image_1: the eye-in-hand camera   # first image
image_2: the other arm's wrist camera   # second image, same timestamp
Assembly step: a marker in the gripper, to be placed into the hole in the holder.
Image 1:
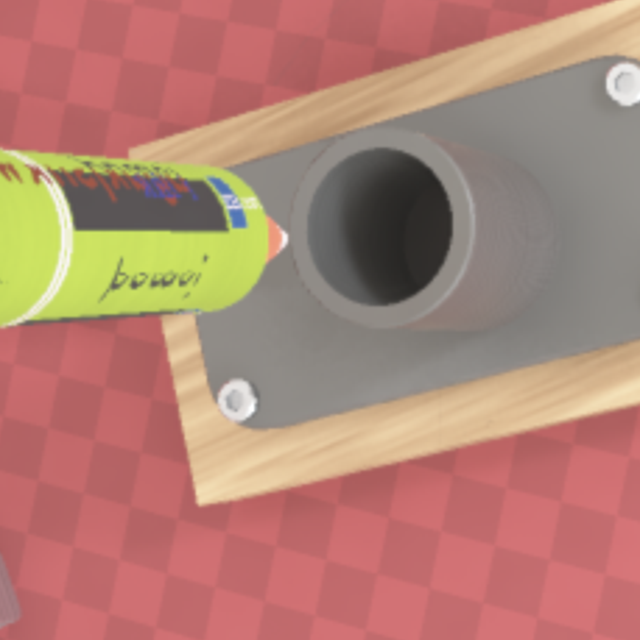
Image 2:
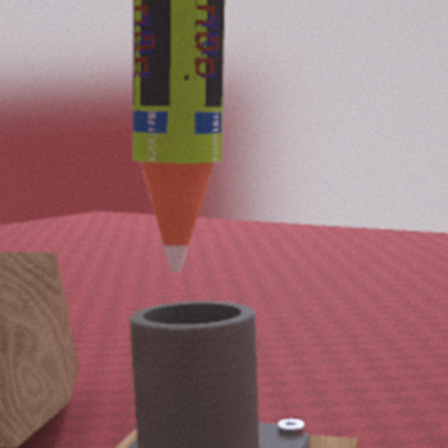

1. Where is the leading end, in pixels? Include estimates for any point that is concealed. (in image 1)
[281, 239]
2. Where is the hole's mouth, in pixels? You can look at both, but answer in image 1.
[378, 226]
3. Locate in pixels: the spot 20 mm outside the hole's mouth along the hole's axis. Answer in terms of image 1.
[312, 216]
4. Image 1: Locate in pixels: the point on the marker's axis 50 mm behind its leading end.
[75, 238]
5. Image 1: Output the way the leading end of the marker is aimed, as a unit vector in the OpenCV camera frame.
[0.30, 0.00, 0.95]
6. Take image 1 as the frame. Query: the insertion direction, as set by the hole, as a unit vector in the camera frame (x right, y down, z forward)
[0.32, 0.06, 0.94]
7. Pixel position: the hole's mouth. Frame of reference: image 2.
[192, 313]
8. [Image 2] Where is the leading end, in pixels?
[175, 271]
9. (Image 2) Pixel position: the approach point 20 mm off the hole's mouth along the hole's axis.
[188, 219]
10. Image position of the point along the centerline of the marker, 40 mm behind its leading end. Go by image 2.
[178, 62]
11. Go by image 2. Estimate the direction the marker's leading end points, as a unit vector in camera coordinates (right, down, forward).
[-0.02, 0.96, 0.27]
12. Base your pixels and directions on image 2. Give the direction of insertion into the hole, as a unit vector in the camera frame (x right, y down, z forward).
[0.05, 0.96, 0.26]
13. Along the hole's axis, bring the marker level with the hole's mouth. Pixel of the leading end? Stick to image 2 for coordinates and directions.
[178, 323]
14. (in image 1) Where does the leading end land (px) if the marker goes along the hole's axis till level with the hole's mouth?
[317, 243]
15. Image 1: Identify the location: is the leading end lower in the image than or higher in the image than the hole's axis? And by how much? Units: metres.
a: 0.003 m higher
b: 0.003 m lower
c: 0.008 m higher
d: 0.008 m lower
b
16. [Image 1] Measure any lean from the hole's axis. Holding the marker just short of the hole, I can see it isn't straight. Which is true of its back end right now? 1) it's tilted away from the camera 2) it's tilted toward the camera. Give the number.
2
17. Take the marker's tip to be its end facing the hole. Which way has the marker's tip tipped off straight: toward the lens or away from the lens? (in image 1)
Away from the lens, by 2°.
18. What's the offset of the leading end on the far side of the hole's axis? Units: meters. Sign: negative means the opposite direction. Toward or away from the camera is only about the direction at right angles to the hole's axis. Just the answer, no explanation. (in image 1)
0.009
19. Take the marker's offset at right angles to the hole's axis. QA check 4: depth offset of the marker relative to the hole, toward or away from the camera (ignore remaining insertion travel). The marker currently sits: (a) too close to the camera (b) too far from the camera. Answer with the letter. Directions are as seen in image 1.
b
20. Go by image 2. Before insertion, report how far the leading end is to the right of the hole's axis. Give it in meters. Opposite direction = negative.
-0.003
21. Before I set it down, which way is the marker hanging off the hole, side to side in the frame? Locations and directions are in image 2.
Left
